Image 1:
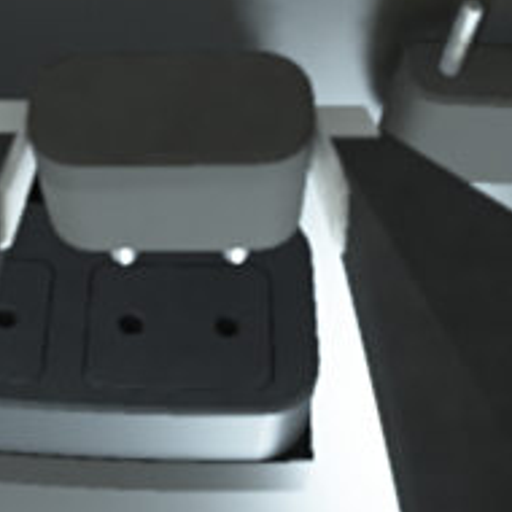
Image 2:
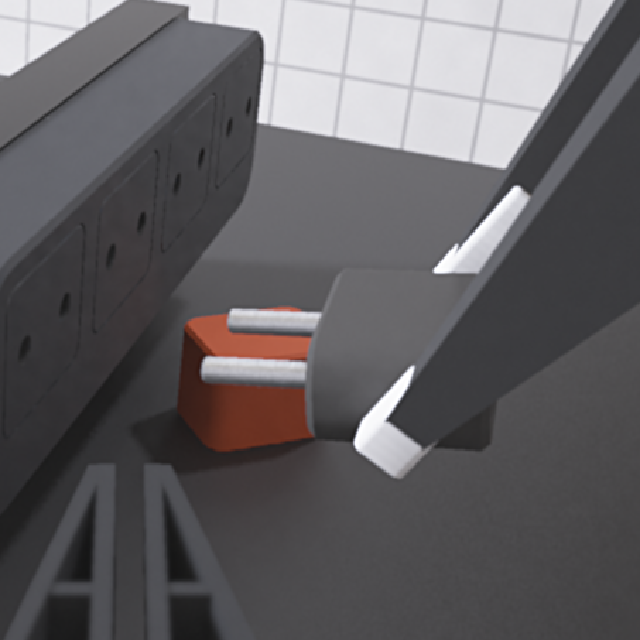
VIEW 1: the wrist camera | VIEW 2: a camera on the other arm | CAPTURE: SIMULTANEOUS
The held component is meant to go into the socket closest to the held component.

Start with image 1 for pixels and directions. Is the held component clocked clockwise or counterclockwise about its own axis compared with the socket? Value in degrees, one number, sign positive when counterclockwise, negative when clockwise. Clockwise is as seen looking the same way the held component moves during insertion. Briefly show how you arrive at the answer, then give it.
Across its leading end, its midline runs from (112, 252) to (247, 250)
Matched to the socket, that would run from (112, 251) to (247, 251)
So it's rolled about 1° counterclockwise
Answer: +1

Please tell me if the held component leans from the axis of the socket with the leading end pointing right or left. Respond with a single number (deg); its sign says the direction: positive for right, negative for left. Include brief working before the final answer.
Leading end at (180, 252)
30 mm back along its center line: (174, 166)
If it were straight, that would be at (183, 140)
The difference has a component of 8.3 px left
At about 6.72 px/mm, that's 8.3 / 6.72 = 1.2 mm
Its back end leans asin(1.2 / 30) = 2° that way, so its leading end points right
Answer: +2

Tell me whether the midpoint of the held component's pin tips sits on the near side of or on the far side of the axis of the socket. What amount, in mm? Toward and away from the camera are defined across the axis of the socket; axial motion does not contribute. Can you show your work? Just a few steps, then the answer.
Image 1: leading end at (180, 252), socket at (179, 324)
Image 2: leading end at (217, 344), socket at (45, 328)
Let g be the gap along the axis, d the offset away from image 1's camera, and s the offset to the right in image 1
s ≈ -0.5 mm
In image 1 it looks 12.6 mm out along the axis: 0.5 g + 0.86 d = 12.6
In image 2 it looks 29.6 mm out along the axis: 0.95 g + 0.15 d - 0.28 s = 29.6
Solving: g = 31.6 mm, d = -3.7 mm
Answer: Near side, 3.7 mm

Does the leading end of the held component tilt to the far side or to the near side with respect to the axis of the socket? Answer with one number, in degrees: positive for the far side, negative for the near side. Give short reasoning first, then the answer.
Leading end at (180, 252)
30 mm back along its center line: (174, 166)
If it were straight, that would be at (183, 140)
The difference has a component of 24.3 px to the near side
At about 5.13 px/mm, that's 24.3 / 5.13 = 4.7 mm
Its back end leans asin(4.7 / 30) = 9° that way, so its leading end points to the far side
Answer: +9

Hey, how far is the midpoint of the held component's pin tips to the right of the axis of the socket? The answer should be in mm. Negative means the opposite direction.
-0.5
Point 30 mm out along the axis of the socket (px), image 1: (183, 239)
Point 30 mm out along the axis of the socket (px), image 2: (204, 363)
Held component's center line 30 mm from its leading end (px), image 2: (391, 353)
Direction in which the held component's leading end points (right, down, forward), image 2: [-0.95, -0.05, 0.30]
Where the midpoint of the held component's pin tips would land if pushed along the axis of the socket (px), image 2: (47, 307)
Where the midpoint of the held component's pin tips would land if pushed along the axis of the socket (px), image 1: (176, 341)

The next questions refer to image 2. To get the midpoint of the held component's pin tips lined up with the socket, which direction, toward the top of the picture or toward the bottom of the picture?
Down
